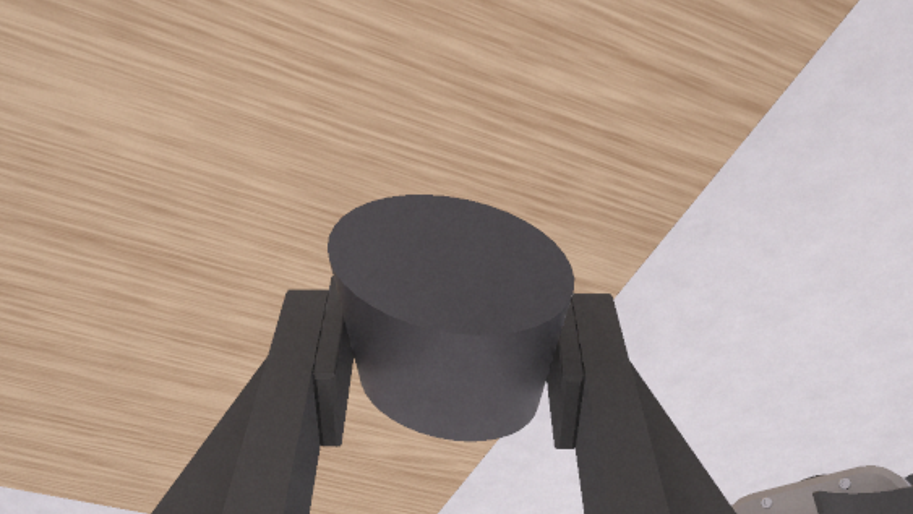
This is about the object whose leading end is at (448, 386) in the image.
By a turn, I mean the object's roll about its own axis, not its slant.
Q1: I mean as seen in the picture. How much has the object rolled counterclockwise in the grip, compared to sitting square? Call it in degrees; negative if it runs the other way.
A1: -13
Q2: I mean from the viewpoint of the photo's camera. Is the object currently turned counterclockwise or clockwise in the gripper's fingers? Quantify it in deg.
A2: Clockwise, 13°
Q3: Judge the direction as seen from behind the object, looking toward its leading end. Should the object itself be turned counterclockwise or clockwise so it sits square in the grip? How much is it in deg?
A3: Counterclockwise, 13°
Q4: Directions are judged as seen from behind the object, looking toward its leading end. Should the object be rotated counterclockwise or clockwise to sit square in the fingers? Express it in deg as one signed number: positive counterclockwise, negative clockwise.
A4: 13
